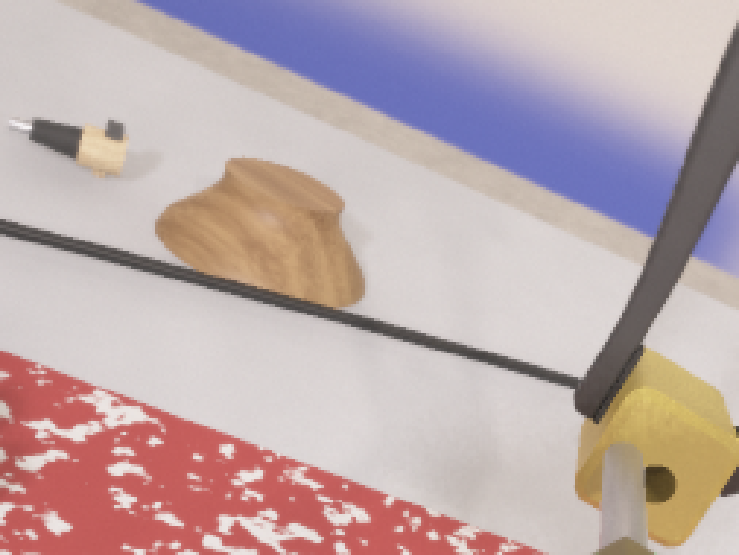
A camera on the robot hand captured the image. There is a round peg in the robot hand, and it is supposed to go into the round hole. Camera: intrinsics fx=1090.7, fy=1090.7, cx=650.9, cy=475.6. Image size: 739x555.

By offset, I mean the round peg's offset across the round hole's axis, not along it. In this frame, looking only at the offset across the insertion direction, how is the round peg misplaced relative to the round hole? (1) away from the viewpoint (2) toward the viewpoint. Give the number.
2
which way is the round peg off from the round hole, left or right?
left
